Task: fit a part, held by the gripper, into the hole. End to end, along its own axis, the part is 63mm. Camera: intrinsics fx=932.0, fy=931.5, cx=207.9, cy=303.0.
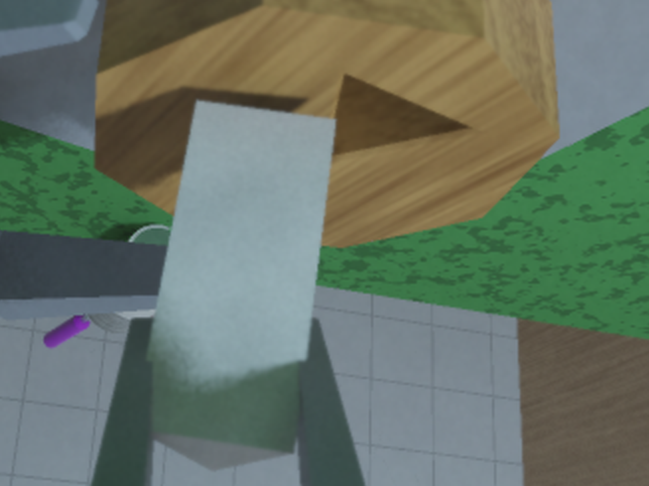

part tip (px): (263,132)
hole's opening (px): (380,125)
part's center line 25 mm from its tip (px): (245,248)
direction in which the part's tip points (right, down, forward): [0.16, -0.91, 0.38]
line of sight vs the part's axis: 57°
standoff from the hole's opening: 6 mm
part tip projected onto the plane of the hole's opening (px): (265,104)
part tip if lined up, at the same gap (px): (379,153)
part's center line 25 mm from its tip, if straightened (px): (256,252)
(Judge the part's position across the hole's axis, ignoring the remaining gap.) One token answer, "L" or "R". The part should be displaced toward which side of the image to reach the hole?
R
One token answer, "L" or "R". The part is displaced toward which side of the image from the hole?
L
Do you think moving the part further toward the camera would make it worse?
Yes
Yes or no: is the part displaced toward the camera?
Yes
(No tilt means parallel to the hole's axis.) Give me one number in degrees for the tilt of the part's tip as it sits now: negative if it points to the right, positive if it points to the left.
-4°
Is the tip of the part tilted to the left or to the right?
The tip is tilted to the right.
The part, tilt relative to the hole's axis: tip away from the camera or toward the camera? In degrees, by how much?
3° away
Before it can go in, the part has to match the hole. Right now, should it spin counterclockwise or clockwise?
clockwise
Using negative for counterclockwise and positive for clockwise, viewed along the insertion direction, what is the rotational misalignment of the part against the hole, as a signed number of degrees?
-30°
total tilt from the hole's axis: 5°
